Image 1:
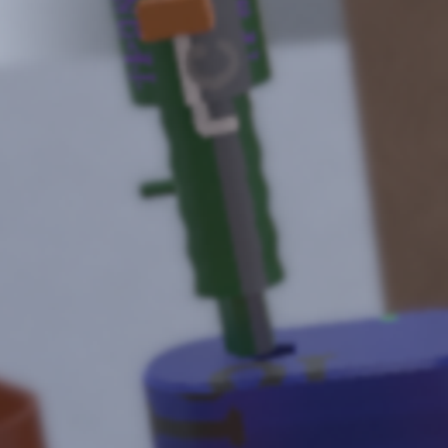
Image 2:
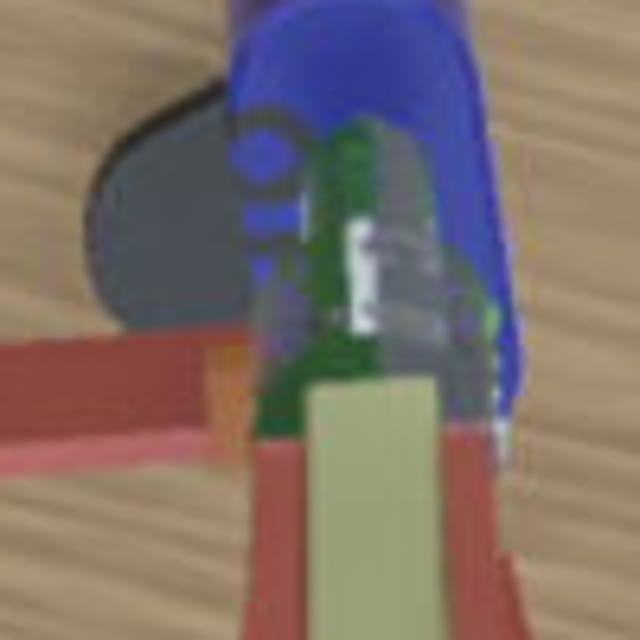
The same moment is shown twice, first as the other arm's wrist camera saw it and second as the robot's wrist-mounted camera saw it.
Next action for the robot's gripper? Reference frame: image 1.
Swing the held part's back end 3 degrees right, pivoting on its tip. Turn it 3 degrees counterclockwise, as seen from its back end. Shift the held part 1 mm right. Then guide it straight in.
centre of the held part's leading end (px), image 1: [252, 349]
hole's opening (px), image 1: [270, 351]
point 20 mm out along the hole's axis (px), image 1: [237, 109]
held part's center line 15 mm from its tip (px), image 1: [218, 172]
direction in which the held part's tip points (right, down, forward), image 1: [0.18, 0.94, 0.28]
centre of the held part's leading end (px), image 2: [365, 148]
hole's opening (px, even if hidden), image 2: [365, 169]
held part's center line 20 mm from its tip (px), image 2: [371, 313]
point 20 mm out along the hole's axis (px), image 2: [382, 354]
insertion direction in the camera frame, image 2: [0.02, -0.42, 0.91]
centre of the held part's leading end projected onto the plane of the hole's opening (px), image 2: [365, 146]
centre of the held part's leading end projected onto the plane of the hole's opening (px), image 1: [253, 352]

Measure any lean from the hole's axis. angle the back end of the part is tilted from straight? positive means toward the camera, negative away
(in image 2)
+3°

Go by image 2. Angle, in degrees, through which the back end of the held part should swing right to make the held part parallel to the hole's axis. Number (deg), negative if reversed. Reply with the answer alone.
1
